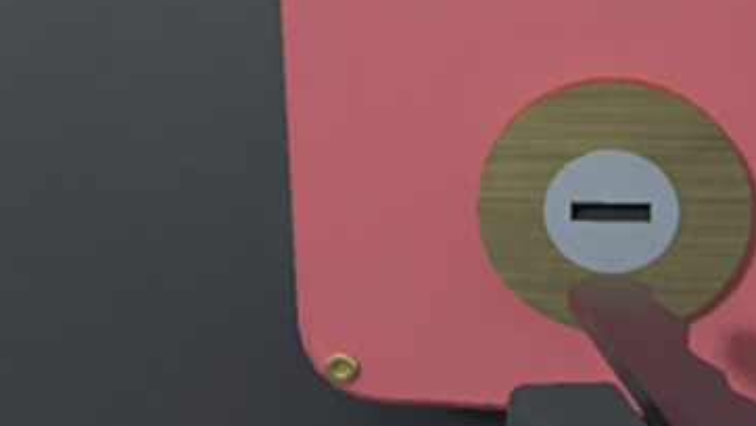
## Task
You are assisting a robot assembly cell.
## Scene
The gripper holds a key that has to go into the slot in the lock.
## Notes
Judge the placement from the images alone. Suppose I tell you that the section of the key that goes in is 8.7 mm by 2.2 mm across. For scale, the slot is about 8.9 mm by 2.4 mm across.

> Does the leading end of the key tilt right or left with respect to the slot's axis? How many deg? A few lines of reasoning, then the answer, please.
Leading end at [604, 284]
20 mm back along its center line: [674, 371]
If it were straight, that would be at [606, 373]
The difference has a component of 68.0 px right
At about 12.48 px/mm, that's 68.0 / 12.48 = 5.4 mm
Its rear end leans asin(5.4 / 20) = 16° that way, so its leading end points left
So: Left, 16°
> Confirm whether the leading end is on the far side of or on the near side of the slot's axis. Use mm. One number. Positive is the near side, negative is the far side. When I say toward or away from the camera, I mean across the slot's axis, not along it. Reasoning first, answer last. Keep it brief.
Leading end at [604, 284], slot at [610, 212]
Gap along the axis ≈ 27.2 mm
Pushed straight in, it lands at [602, 195]
Its miss has a component of 17.0 px to the near side
Scale that way ≈ 8.34 px/mm
Offset = 17.0 / 8.34 = 2.0 mm
So: 2.0
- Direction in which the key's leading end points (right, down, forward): [-0.02, -0.25, 0.97]
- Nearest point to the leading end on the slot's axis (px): [613, 304]
